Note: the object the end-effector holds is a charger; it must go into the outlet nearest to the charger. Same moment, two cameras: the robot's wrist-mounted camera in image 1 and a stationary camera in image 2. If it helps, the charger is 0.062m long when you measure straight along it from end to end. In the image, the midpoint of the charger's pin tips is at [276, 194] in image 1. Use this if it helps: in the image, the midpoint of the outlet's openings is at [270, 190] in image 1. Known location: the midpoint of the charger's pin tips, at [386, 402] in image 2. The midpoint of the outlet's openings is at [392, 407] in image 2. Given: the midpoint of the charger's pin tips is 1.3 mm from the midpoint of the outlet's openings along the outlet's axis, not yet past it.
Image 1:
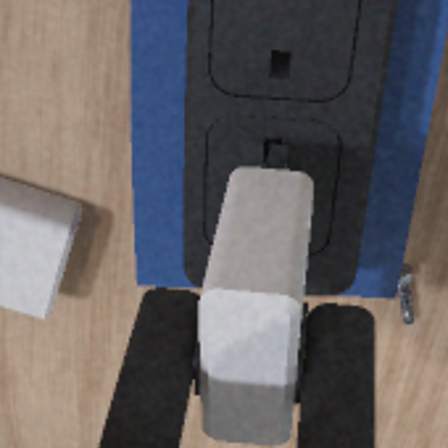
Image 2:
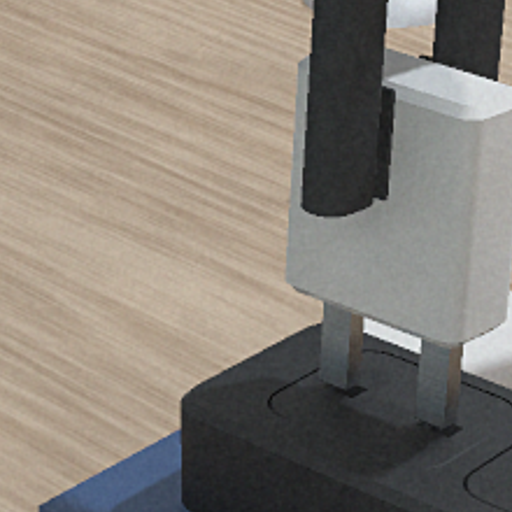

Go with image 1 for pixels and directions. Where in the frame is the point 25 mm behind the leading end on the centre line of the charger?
[265, 257]
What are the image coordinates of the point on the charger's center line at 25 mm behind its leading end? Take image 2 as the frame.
[396, 274]
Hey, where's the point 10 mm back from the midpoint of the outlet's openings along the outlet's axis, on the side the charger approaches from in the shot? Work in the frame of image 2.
[394, 357]
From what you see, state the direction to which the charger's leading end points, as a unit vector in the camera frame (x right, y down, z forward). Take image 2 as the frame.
[-0.09, 0.93, 0.36]
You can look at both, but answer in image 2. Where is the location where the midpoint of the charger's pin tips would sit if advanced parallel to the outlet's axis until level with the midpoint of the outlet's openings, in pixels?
[386, 409]
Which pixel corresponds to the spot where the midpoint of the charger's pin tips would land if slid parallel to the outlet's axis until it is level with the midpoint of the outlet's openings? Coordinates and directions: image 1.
[276, 191]
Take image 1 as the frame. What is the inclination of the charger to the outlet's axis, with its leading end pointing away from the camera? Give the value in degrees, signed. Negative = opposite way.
0
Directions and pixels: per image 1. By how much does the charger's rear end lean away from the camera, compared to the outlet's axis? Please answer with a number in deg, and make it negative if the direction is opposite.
0
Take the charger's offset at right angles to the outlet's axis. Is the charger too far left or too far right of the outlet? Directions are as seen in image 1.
right
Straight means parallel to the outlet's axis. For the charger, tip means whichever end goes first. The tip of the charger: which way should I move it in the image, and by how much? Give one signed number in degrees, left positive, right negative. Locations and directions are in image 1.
4°
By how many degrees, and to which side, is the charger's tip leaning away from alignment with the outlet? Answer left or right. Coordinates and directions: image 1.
4 degrees, right
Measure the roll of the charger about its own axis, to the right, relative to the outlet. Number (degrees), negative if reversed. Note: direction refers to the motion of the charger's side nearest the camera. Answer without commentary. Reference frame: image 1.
-1
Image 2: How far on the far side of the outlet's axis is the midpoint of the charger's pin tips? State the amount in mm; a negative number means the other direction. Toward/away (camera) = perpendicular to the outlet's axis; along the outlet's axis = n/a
-0.9
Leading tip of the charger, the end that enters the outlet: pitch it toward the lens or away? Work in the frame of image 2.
Away
